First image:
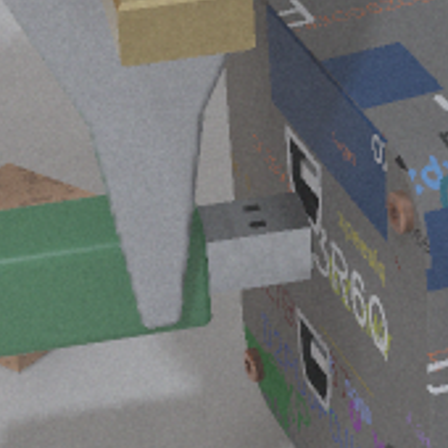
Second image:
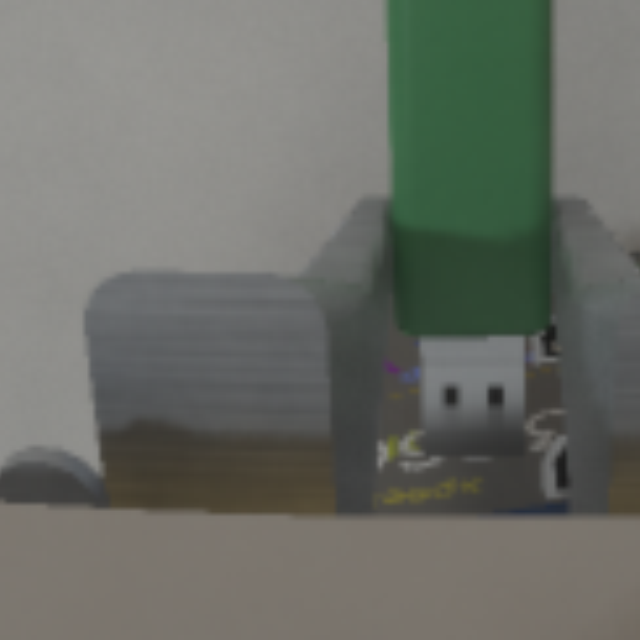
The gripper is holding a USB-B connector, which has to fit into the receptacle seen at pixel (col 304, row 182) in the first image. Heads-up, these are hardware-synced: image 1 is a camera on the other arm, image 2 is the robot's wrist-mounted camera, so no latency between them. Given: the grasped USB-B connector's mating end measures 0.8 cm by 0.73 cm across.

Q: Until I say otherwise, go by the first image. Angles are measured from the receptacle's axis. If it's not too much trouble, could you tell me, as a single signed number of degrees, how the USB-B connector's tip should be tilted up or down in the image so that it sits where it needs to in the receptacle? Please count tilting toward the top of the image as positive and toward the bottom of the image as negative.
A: +5°
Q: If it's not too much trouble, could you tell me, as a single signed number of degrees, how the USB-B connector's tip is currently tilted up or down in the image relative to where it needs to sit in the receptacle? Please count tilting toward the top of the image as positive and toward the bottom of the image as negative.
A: -5°
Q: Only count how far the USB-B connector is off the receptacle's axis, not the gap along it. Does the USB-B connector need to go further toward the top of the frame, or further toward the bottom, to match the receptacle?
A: Further toward the top
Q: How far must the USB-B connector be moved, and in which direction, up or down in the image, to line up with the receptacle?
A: 5.9 mm up
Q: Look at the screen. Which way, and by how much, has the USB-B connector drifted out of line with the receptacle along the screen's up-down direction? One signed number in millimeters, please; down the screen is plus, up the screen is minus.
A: +5.9 mm
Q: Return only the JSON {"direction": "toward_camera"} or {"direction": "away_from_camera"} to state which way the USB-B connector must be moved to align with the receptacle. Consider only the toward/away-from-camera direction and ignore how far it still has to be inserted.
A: {"direction": "away_from_camera"}
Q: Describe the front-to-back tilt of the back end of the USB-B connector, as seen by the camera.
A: Leaning away from the camera
